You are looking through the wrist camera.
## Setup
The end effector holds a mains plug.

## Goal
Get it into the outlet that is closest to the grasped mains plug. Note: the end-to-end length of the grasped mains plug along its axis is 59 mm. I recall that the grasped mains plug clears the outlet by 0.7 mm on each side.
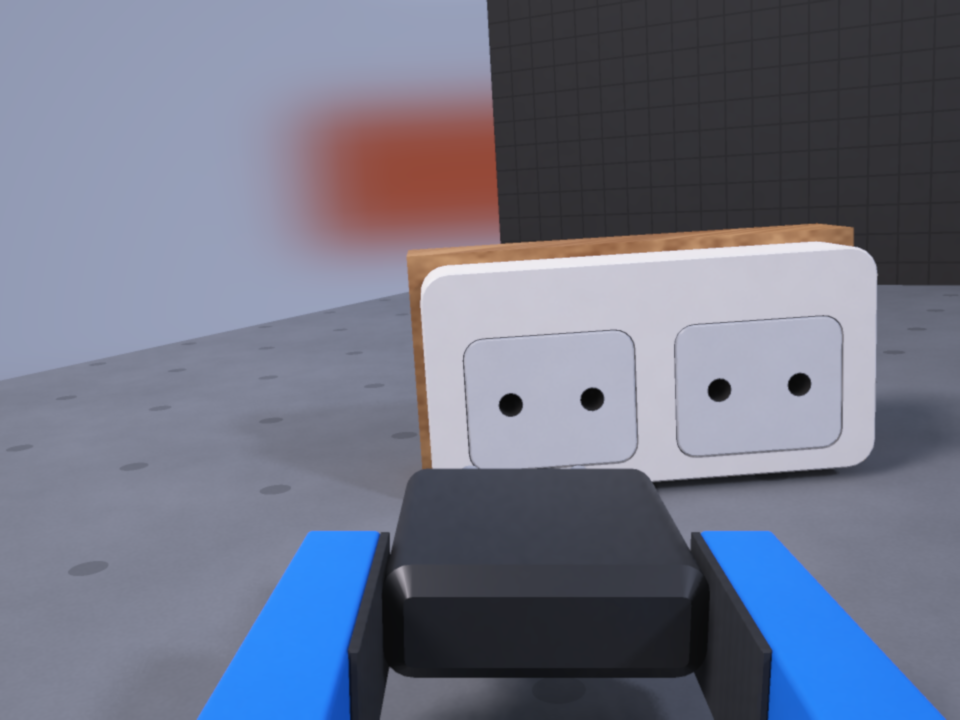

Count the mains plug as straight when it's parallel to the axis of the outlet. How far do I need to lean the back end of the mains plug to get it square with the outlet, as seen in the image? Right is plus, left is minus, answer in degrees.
3°
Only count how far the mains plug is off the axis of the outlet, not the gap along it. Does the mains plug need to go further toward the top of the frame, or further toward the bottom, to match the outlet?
Further toward the top
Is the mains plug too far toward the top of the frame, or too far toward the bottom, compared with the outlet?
Too far toward the bottom
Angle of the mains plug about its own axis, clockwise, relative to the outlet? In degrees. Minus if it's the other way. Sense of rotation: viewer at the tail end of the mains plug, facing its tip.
3
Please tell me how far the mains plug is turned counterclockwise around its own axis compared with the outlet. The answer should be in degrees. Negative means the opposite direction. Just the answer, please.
-3
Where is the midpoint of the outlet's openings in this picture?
(551, 402)
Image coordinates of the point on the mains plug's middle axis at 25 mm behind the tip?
(531, 527)
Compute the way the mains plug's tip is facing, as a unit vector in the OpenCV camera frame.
[0.00, -0.19, 0.98]
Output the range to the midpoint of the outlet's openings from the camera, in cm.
22.6 cm
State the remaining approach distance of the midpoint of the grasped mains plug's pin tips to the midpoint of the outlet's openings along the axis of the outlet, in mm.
Unclear when looking along the axis: roughly 50 to 74 mm. A look from the side would settle it.
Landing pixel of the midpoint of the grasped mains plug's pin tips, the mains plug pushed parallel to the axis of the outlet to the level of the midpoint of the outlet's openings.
(501, 406)
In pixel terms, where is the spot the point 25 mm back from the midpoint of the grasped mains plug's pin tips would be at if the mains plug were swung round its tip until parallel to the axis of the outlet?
(540, 525)
